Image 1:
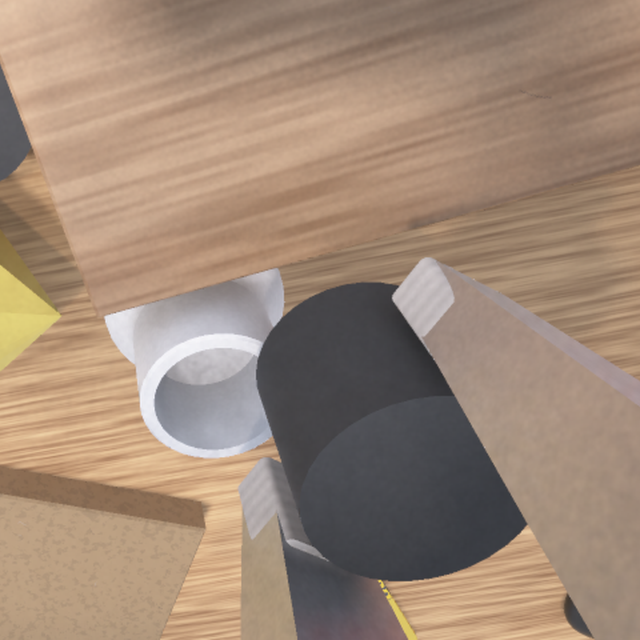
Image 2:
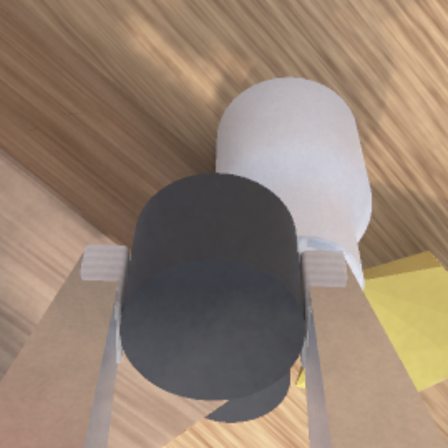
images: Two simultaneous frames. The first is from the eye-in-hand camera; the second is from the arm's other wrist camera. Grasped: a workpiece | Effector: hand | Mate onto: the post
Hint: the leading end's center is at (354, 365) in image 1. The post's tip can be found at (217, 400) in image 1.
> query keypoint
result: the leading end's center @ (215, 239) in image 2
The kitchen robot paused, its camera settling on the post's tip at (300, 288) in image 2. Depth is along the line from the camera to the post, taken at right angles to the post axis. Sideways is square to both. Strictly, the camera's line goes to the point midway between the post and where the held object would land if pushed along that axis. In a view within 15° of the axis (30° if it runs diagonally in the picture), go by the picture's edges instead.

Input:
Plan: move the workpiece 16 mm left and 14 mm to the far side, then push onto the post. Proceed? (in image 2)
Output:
No. That move goes the wrong way. Shift the workpiece 16 mm right and 14 mm to the far side. Then guide it straight on.
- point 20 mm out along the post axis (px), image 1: (243, 503)
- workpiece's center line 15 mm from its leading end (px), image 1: (393, 438)
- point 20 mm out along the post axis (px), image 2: (307, 365)
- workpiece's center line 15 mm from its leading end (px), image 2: (213, 294)
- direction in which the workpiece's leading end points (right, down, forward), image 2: [-0.01, -0.46, 0.89]
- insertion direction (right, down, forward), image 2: [-0.01, -0.46, 0.89]
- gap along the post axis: 3 mm
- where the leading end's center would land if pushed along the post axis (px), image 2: (216, 230)
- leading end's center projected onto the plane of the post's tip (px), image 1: (348, 354)
